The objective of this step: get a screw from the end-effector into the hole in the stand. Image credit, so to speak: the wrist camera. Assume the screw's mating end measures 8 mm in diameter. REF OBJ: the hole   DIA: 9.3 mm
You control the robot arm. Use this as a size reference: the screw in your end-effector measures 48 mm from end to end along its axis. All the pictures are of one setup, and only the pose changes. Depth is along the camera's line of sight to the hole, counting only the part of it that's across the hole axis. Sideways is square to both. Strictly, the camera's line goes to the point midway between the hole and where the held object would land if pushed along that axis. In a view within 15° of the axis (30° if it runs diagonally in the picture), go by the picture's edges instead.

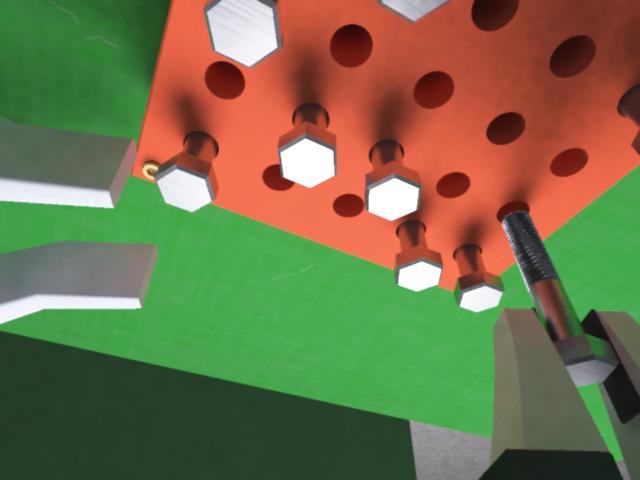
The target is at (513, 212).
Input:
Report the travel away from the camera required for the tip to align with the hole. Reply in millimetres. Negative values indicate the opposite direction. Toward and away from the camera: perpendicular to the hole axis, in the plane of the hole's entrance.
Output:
0.0
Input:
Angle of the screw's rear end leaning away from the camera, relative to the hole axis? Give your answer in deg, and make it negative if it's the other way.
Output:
0

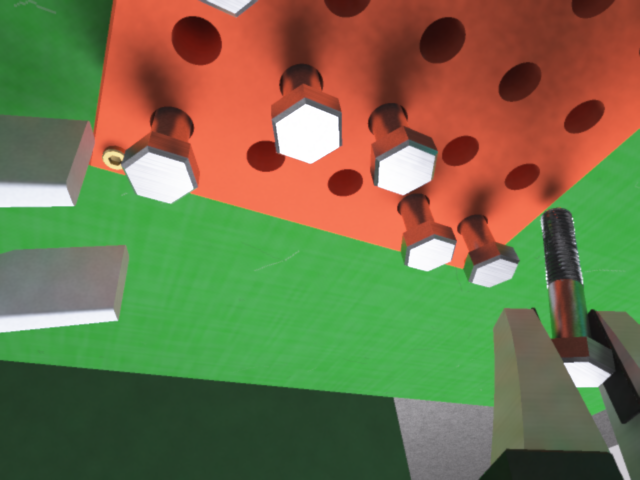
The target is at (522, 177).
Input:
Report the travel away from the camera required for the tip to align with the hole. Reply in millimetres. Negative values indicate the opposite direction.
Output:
-15.9
